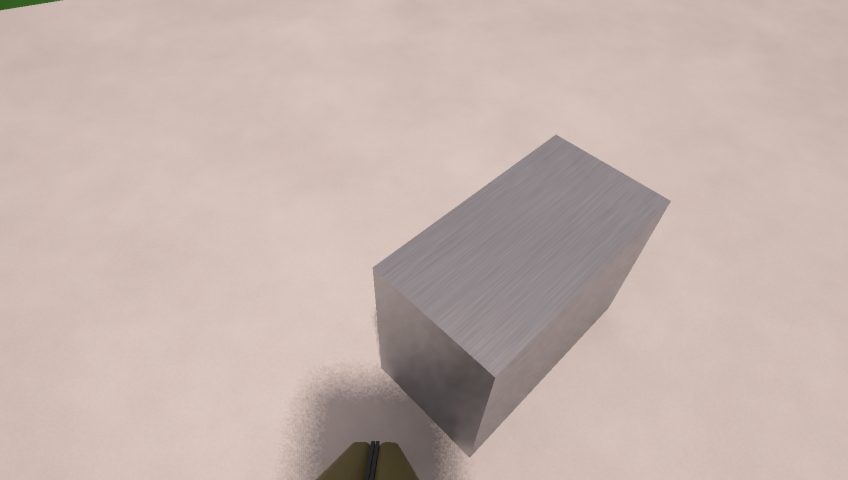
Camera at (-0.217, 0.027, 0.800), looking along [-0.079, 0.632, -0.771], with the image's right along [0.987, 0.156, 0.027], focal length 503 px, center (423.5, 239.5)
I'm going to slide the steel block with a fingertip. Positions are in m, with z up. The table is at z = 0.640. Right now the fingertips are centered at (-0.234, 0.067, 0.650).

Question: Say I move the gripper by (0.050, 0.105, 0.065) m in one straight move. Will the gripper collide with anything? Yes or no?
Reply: Yes

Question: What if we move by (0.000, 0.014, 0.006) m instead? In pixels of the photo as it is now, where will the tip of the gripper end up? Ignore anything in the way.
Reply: (383, 409)

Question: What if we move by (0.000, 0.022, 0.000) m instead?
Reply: (390, 390)
